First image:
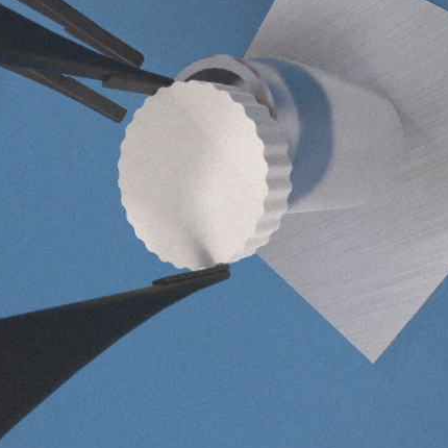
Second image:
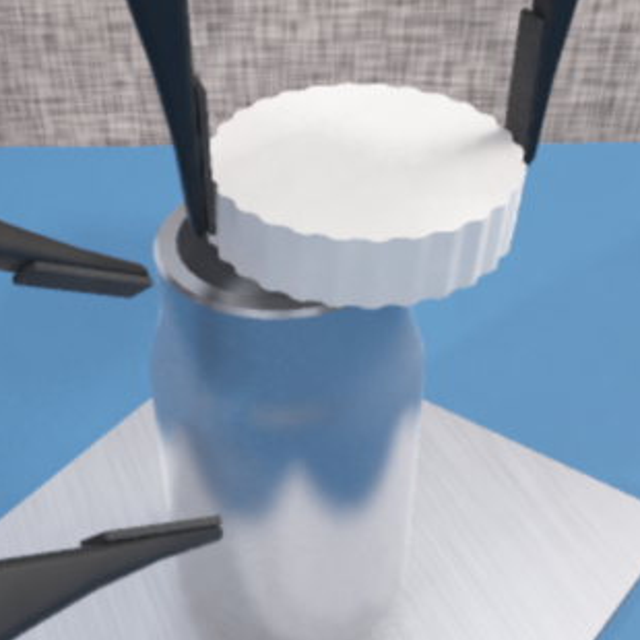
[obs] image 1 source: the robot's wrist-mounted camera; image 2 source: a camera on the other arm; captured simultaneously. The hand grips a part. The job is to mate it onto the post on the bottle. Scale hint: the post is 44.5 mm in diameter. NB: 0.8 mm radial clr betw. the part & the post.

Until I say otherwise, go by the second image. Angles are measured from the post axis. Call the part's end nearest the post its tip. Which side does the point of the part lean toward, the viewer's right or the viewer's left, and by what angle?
The viewer's left, 3°
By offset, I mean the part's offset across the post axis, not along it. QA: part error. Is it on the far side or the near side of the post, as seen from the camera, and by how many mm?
Far side, 2.0 mm
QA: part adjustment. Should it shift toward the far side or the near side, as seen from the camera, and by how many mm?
Near side, 2.0 mm
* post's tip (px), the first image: (208, 130)
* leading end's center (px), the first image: (211, 174)
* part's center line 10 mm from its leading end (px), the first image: (190, 175)
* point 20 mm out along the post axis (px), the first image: (163, 126)
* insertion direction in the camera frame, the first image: [0.65, 0.00, 0.76]
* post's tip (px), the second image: (281, 234)
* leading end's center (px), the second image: (355, 218)
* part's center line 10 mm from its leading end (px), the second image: (360, 166)
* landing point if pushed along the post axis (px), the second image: (355, 225)
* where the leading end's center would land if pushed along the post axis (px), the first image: (214, 174)
